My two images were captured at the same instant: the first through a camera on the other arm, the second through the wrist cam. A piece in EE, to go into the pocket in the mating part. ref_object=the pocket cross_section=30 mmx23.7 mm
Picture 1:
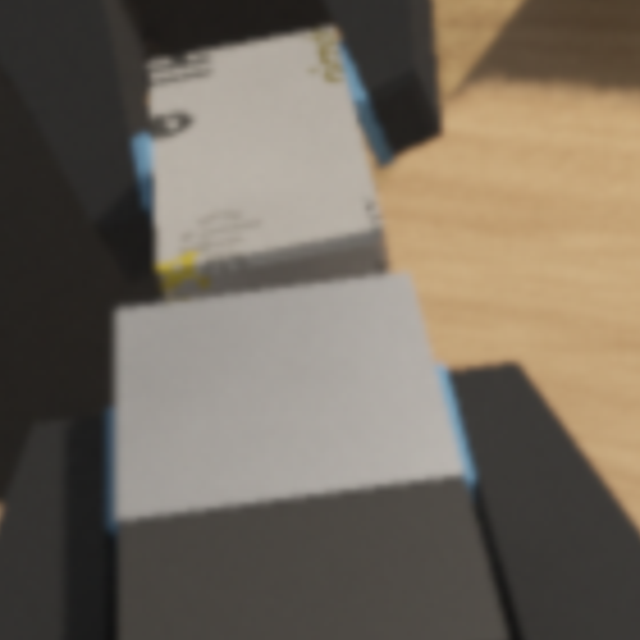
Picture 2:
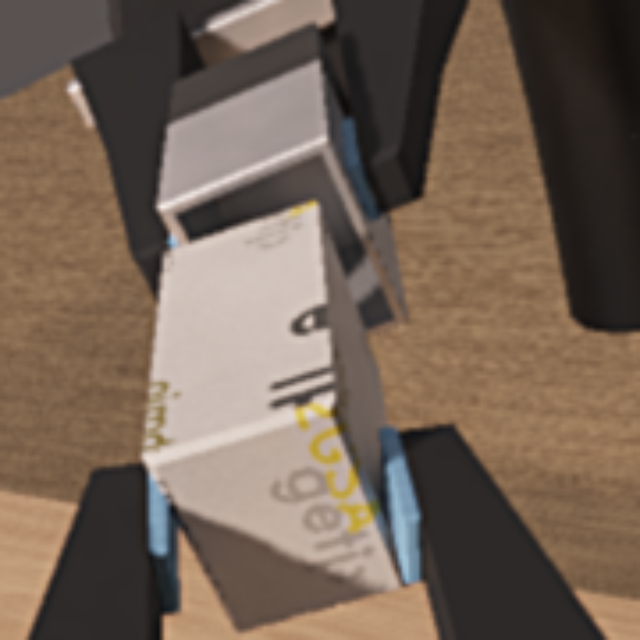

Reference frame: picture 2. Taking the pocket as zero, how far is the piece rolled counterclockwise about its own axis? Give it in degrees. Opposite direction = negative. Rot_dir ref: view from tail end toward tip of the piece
-4
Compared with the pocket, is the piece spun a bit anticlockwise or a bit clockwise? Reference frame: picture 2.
clockwise
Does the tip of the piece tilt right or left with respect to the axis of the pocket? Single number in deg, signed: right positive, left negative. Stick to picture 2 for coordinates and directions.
0
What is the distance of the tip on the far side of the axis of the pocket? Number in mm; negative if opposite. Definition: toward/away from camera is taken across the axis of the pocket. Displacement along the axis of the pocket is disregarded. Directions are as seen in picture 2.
+1.1
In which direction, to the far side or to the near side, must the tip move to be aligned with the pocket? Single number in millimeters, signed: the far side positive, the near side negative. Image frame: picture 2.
-1.1
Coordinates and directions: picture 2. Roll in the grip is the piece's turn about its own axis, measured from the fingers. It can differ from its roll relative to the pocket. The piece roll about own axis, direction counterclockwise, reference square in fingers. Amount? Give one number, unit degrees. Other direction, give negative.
+14
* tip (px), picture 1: (297, 375)
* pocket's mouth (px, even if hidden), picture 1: (283, 436)
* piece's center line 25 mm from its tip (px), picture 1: (279, 256)
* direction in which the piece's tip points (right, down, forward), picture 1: [0.11, 0.62, -0.78]
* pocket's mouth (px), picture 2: (288, 268)
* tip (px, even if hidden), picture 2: (276, 309)
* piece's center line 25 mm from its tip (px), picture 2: (278, 401)
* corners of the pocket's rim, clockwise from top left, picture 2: (173, 213), (321, 151), (396, 319), (258, 372)
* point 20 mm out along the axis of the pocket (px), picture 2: (291, 334)
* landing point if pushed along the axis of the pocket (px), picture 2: (275, 275)
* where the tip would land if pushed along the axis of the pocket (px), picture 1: (306, 435)
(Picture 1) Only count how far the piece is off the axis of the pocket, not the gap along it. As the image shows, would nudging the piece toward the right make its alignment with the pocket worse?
Yes
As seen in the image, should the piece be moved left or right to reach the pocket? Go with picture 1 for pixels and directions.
Left
